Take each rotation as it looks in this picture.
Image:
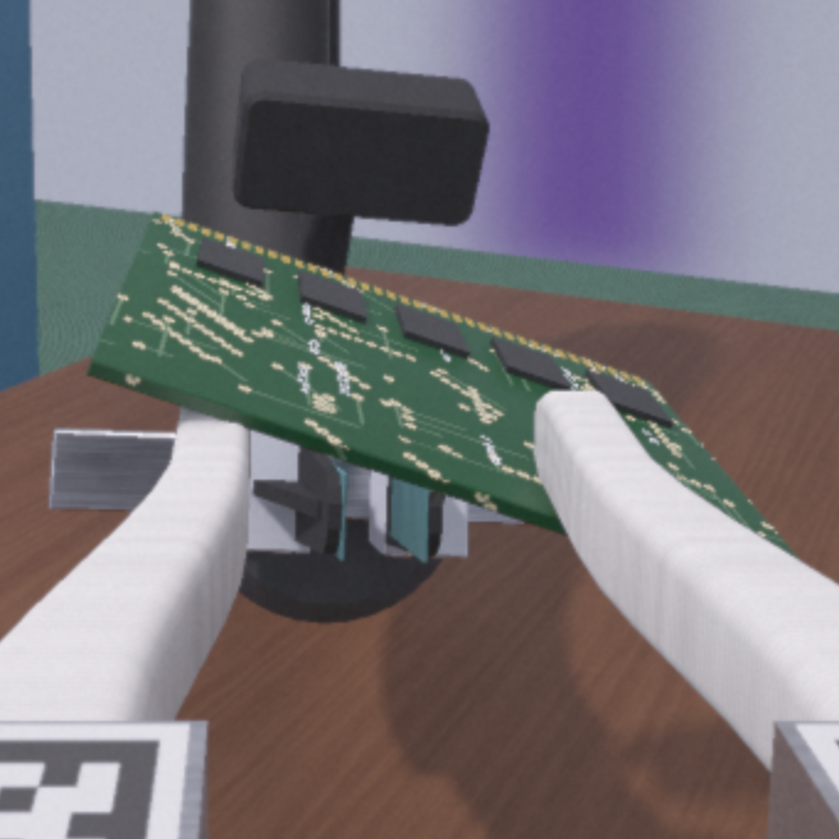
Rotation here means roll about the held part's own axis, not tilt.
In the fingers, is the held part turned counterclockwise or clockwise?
clockwise
